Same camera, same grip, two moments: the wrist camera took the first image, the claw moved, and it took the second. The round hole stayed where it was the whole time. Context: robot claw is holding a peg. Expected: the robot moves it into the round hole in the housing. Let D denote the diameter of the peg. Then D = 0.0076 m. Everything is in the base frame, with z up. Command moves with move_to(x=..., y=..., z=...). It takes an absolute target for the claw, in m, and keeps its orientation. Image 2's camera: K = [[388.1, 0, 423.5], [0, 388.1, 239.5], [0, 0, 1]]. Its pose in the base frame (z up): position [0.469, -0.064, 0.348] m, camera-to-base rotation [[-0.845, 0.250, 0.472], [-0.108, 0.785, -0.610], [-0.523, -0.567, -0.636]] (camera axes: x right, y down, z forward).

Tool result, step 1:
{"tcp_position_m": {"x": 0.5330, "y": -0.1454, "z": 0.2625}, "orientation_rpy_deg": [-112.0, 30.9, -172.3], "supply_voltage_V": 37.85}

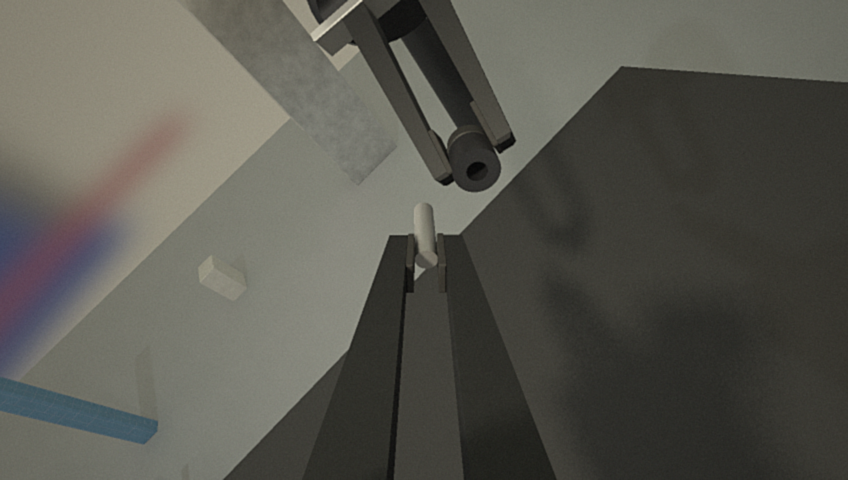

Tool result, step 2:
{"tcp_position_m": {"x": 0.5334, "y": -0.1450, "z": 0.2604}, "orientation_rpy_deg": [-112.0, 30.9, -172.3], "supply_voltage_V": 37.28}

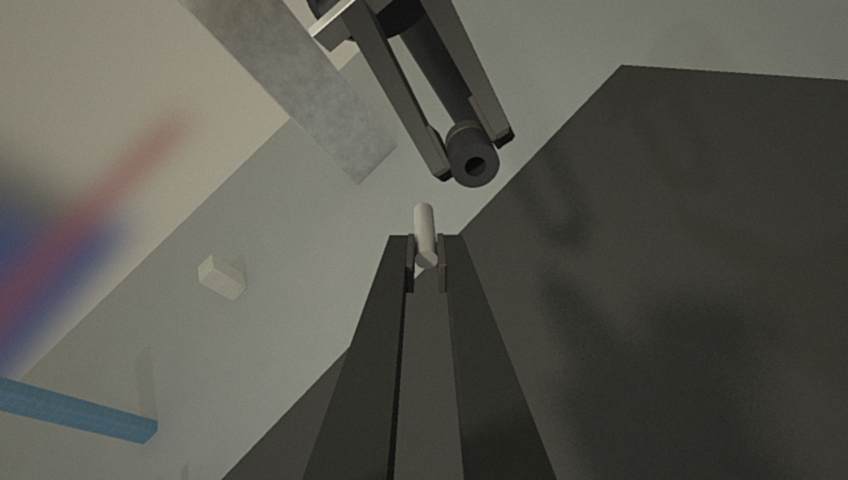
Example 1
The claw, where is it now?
{"x": 0.5334, "y": -0.1450, "z": 0.2604}
